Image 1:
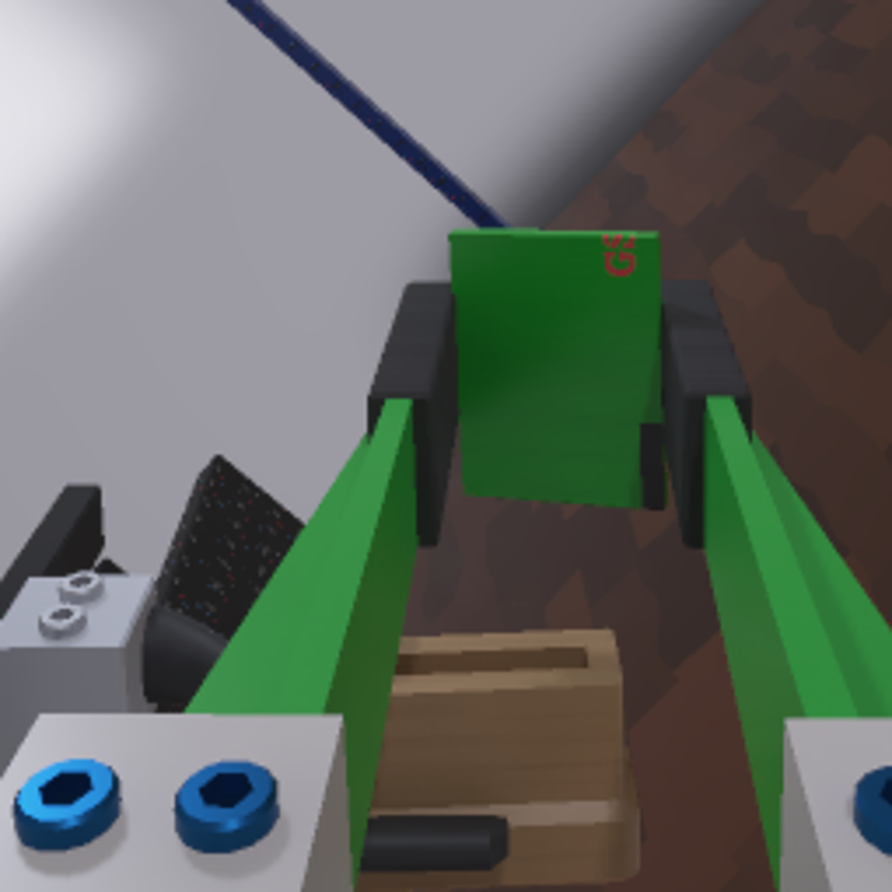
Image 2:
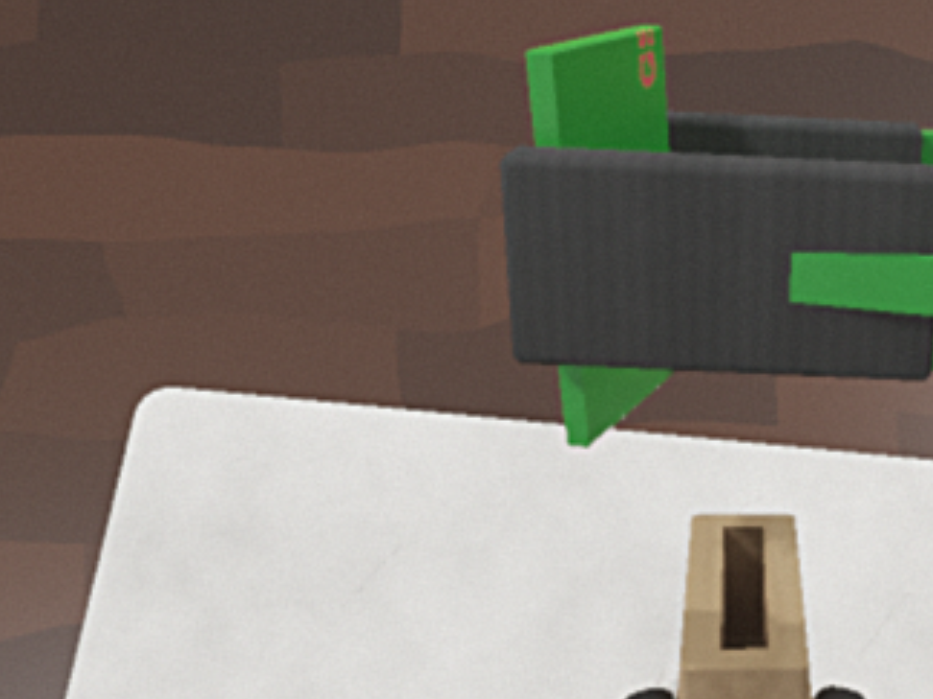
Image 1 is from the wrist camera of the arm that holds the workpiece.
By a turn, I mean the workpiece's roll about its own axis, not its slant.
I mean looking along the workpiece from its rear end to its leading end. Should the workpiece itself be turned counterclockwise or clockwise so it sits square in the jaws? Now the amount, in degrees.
counterclockwise, 14.1°
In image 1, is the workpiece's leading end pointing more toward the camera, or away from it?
away
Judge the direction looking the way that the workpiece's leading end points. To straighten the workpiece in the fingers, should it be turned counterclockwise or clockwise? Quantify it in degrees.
counterclockwise, 14.1°
